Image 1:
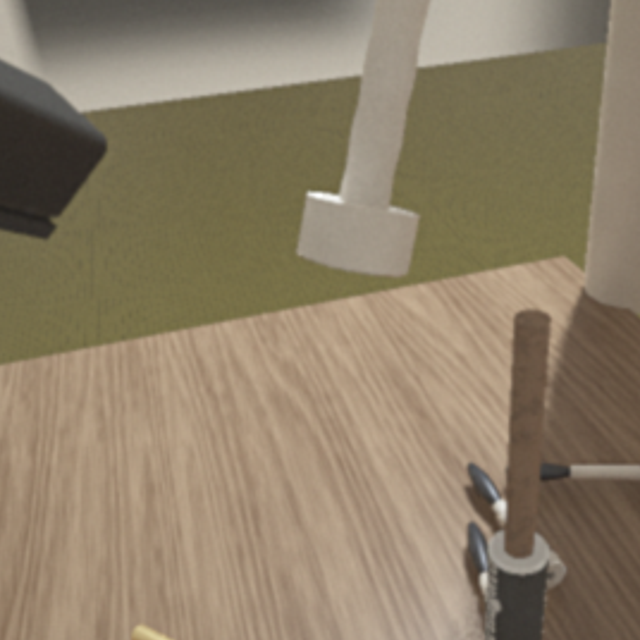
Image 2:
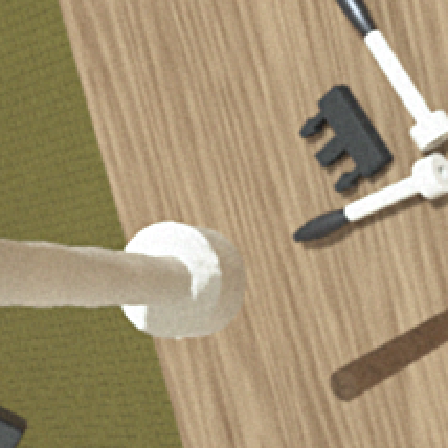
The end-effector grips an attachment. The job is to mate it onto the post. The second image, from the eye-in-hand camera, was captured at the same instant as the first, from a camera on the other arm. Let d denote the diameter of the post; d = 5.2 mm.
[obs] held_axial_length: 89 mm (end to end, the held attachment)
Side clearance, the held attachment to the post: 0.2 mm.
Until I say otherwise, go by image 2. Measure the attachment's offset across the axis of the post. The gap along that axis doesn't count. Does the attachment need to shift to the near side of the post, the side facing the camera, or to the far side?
near
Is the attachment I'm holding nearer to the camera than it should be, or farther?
It's farther than it should be.
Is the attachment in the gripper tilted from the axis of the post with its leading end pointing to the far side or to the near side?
far side
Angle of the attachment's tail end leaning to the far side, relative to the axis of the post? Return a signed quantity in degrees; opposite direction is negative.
-22
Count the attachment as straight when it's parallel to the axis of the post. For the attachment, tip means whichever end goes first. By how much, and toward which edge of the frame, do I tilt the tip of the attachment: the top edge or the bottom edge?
8° toward the top edge
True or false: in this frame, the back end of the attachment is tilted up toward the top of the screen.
True
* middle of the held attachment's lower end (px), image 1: [352, 263]
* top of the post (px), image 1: [532, 318]
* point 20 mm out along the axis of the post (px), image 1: [540, 181]
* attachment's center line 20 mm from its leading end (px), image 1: [377, 130]
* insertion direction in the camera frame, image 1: [0.06, 0.84, 0.54]
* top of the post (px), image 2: [343, 385]
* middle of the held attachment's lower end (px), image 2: [197, 282]
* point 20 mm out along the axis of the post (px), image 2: [258, 434]
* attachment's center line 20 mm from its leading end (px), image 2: [128, 278]
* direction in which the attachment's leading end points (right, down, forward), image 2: [0.27, 0.00, 0.96]
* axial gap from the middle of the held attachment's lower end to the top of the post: 0.004 m
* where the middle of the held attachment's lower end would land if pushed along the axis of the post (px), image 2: [213, 276]
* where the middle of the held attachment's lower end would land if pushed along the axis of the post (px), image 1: [353, 286]
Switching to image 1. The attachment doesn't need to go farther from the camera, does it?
No, it doesn't.
